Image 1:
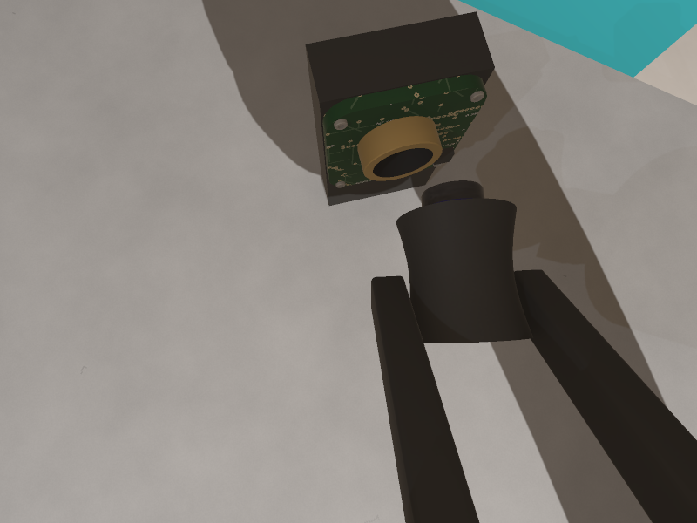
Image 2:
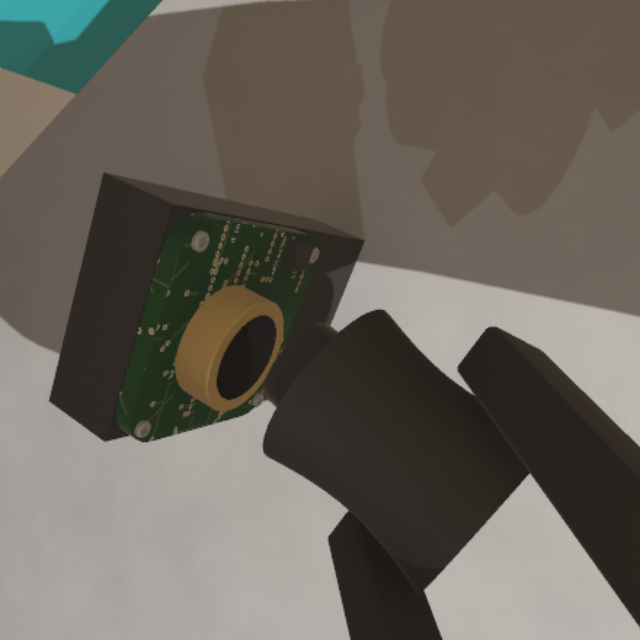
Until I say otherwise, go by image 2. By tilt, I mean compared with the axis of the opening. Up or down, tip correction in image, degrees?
Down 10.0°
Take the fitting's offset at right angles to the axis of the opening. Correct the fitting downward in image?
Yes
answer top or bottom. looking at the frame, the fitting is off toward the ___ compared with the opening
top
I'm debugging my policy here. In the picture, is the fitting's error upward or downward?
Upward
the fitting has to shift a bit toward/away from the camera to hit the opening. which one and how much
away, 17 mm
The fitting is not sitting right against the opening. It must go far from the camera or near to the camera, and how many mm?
Far from the camera, by 17 mm.
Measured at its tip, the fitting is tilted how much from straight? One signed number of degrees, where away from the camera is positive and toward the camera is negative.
-3.3°
